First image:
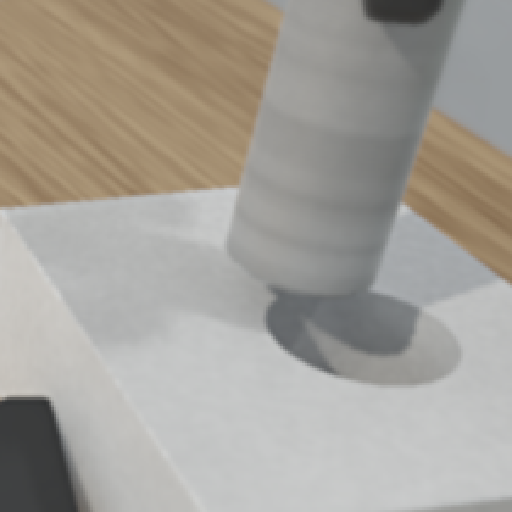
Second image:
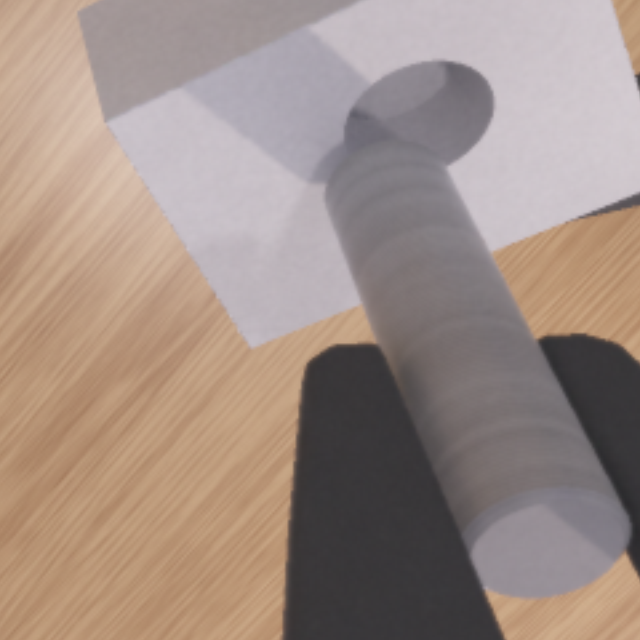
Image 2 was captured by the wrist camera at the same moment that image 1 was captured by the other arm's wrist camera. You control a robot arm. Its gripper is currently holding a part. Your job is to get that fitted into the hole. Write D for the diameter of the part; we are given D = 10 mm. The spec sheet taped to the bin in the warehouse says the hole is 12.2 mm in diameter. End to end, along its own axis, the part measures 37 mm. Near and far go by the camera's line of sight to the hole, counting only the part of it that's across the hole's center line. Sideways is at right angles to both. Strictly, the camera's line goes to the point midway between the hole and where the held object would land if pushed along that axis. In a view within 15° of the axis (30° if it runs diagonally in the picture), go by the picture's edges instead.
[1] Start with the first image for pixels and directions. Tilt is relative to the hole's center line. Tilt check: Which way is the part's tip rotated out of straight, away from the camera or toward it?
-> The tip is rotated 4° toward the camera.
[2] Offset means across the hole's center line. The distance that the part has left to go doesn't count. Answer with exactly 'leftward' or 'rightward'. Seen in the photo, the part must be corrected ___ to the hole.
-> rightward
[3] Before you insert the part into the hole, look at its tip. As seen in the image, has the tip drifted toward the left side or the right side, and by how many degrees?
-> The left side, 4 degrees
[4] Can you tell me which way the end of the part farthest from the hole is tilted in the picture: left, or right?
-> Right
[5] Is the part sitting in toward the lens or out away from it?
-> out
